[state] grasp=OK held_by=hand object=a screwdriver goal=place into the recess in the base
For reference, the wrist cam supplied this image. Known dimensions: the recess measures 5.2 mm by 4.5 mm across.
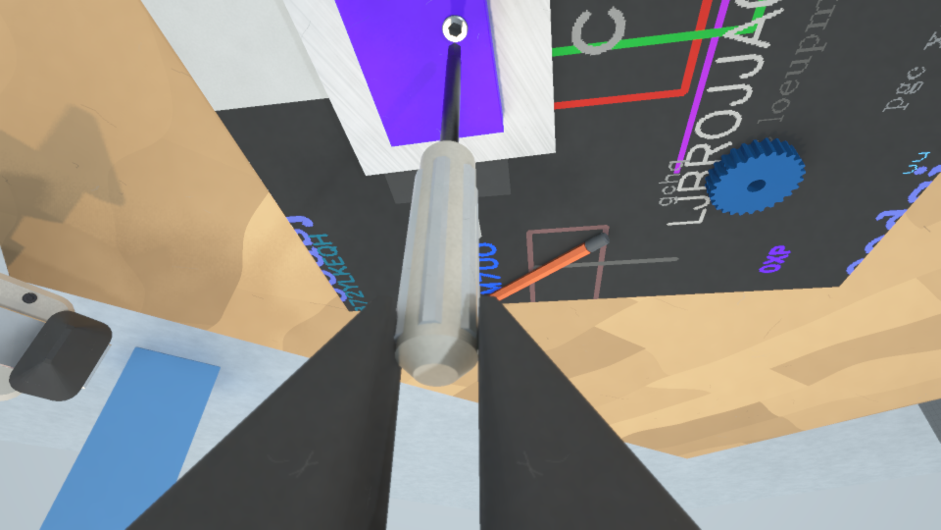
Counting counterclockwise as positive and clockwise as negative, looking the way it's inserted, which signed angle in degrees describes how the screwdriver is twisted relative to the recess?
-10°
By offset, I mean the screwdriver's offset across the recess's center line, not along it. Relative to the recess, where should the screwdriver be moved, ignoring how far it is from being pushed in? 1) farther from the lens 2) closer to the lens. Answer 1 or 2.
2
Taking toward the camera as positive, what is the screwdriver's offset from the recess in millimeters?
-2.3 mm
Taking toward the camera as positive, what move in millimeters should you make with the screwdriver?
2.3 mm
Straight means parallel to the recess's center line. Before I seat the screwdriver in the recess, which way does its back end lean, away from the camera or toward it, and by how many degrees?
Toward the camera, by 6 degrees.
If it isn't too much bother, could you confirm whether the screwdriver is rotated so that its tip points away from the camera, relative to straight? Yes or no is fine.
Yes
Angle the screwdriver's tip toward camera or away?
toward
